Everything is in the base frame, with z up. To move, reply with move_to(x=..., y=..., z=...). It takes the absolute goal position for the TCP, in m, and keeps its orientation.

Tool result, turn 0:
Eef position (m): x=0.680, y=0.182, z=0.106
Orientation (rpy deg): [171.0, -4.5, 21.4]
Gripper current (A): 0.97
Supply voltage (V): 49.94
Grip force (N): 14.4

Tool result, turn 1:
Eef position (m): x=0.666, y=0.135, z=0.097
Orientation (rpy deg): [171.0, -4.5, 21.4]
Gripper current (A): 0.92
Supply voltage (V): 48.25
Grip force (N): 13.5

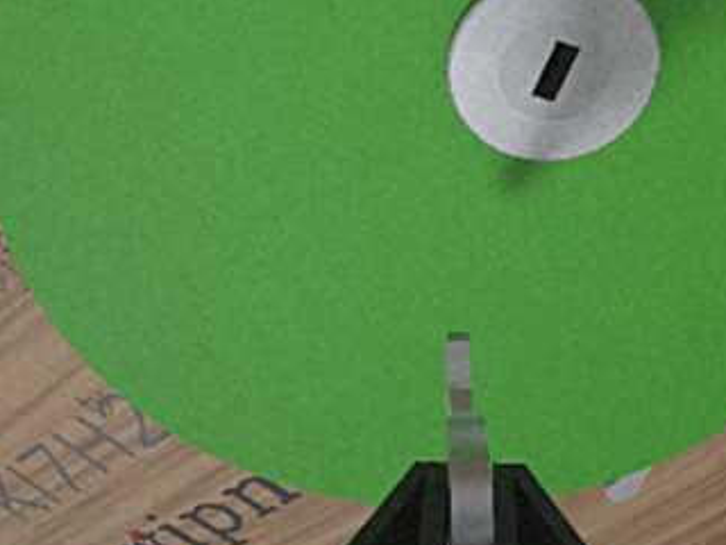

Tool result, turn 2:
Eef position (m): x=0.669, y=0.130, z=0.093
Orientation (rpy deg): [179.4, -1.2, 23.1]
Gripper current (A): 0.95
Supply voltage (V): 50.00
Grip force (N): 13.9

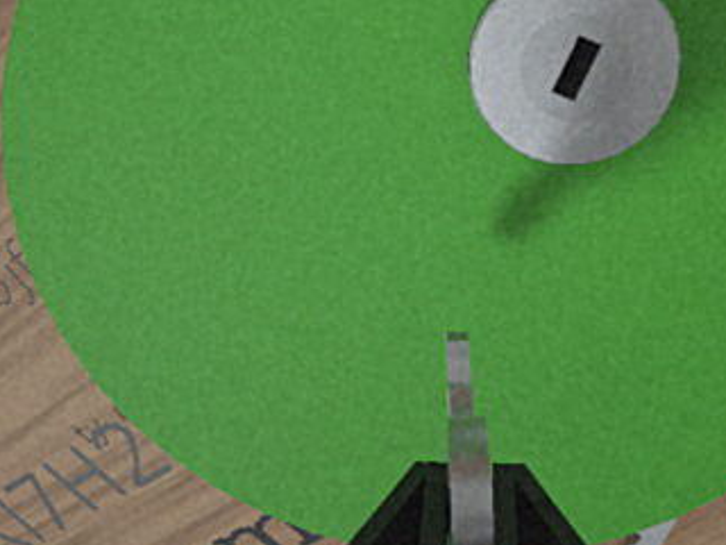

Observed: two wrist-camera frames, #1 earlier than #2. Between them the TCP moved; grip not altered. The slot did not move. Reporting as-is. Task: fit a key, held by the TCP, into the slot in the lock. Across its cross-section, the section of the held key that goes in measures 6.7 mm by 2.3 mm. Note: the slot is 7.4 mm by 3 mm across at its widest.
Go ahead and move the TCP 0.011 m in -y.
move_to(x=0.669, y=0.119, z=0.093)

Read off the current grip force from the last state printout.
13.9 N

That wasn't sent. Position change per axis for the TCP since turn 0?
x=-0.011, y=-0.052, z=-0.013
